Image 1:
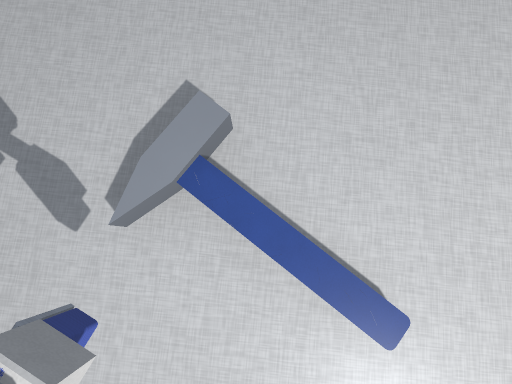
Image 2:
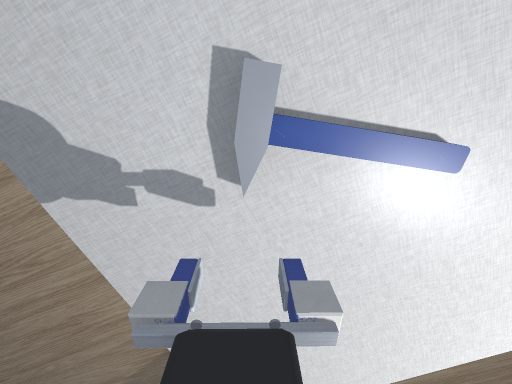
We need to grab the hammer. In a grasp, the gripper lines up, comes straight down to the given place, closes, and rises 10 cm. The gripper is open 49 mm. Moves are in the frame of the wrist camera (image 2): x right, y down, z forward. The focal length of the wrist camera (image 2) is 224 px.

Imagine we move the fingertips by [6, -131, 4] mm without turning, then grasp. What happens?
It's held firmly, and lifts cleanly.

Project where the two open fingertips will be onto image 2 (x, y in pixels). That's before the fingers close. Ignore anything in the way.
[213, 67] and [287, 68]

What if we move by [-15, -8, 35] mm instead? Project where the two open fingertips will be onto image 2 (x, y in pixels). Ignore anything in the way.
[194, 243] and [255, 243]

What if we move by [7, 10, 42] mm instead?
[222, 262] and [281, 262]
